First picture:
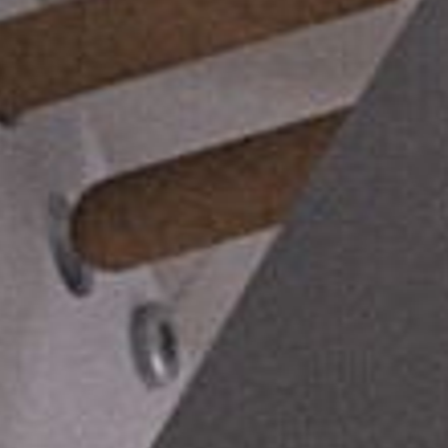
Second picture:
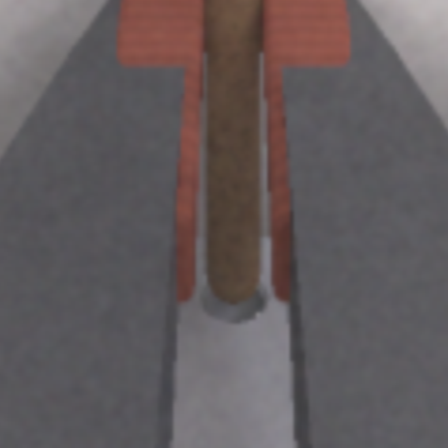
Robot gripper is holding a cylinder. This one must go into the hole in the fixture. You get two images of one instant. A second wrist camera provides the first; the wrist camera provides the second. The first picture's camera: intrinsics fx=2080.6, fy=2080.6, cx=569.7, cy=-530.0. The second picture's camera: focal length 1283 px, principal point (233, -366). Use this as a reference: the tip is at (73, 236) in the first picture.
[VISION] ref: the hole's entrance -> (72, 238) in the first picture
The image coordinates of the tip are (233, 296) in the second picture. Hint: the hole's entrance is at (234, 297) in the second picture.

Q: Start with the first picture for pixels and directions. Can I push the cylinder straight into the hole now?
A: Yes. It's lined up and straight, so guide it straight in.
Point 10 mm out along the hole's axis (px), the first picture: (229, 192)
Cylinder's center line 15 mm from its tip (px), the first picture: (310, 166)
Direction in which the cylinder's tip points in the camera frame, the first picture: [-0.95, 0.30, 0.07]
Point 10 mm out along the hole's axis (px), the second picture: (234, 211)
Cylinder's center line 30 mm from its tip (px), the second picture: (233, 28)
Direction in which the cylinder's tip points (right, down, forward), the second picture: [0.00, 0.97, 0.24]
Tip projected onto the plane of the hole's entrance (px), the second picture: (233, 297)
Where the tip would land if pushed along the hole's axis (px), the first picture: (71, 237)

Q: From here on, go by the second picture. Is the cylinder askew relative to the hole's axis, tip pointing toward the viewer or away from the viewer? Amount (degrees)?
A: 0°

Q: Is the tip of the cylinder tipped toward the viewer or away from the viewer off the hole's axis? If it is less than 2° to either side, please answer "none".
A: none
